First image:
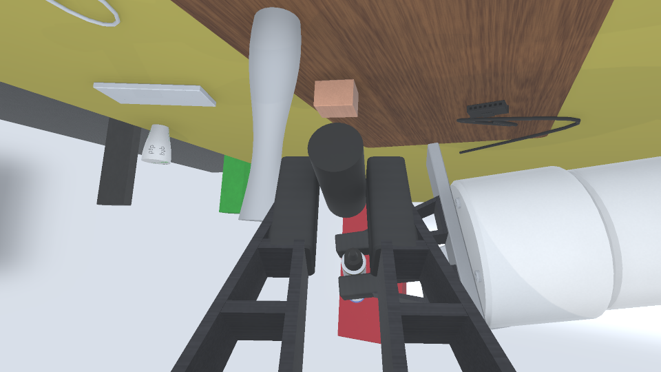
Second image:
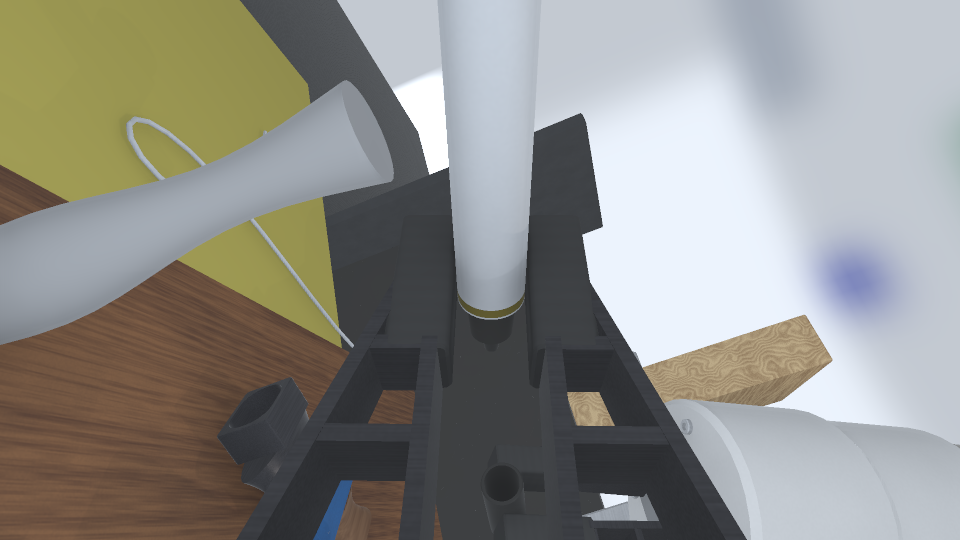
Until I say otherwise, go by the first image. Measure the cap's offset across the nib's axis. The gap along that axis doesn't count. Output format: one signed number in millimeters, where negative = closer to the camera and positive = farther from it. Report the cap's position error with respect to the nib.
-2.7
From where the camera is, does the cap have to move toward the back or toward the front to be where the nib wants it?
back
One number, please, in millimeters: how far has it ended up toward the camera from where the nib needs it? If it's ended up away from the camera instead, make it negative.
+2.7 mm
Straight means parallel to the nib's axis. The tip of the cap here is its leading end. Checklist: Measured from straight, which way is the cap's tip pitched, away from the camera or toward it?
The tip is pitched 5° away from the camera.
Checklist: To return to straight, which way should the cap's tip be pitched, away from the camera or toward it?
The tip should be pitched 5° toward the camera.
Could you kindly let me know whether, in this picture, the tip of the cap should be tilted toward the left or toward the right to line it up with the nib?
The tip should be tilted toward the left.
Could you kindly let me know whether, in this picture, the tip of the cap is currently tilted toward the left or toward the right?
The tip is tilted toward the right.
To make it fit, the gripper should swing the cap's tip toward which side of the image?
Left
